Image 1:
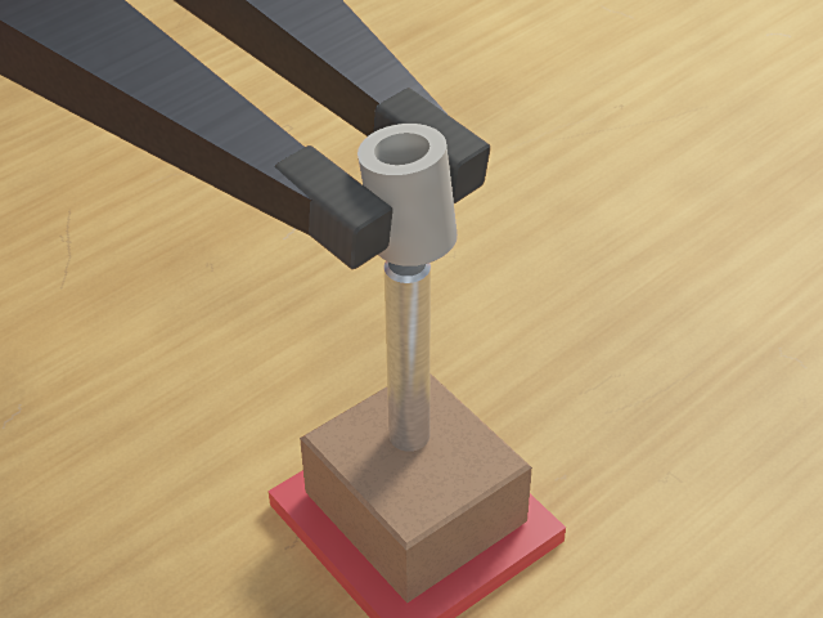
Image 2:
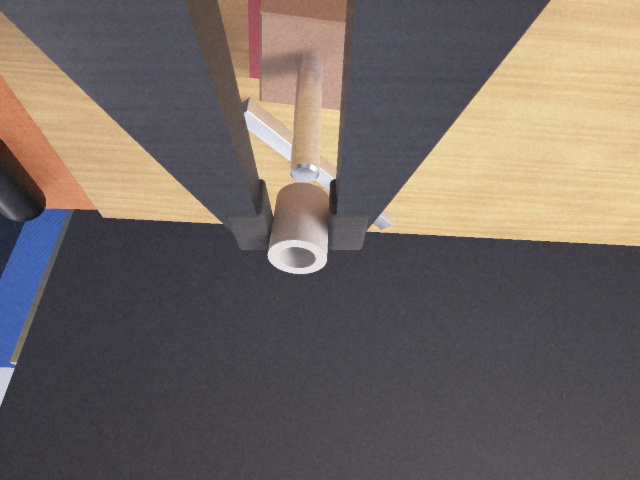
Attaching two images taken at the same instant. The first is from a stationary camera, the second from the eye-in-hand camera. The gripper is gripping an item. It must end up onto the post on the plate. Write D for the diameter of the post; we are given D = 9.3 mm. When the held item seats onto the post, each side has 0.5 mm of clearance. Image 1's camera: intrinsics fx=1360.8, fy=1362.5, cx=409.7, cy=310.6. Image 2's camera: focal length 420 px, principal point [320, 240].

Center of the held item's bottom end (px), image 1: [415, 240]
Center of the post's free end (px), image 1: [407, 263]
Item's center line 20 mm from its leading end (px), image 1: [402, 154]
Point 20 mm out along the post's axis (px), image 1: [406, 185]
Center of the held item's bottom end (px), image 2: [303, 200]
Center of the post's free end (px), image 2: [304, 175]
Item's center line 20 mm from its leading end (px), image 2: [297, 254]
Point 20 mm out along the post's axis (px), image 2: [301, 230]
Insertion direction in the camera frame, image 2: [0.02, -0.87, 0.49]
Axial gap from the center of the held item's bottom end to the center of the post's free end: 7.8 mm
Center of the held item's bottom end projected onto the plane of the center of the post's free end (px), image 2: [304, 180]
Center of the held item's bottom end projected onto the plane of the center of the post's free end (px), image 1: [415, 269]

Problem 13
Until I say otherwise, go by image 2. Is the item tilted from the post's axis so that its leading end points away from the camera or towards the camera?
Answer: Away

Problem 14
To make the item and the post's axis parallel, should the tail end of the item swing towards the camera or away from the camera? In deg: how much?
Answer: Away, 7°

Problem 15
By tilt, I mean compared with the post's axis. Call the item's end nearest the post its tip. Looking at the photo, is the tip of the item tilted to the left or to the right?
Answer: To the right.

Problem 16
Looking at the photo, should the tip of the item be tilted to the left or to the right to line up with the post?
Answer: To the left.

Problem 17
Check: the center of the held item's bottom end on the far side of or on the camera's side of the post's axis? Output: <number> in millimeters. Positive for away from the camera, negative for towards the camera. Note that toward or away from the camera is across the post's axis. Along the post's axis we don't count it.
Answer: 2.5

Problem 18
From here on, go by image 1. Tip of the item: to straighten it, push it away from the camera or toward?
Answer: Away

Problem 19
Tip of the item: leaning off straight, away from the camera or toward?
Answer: Toward
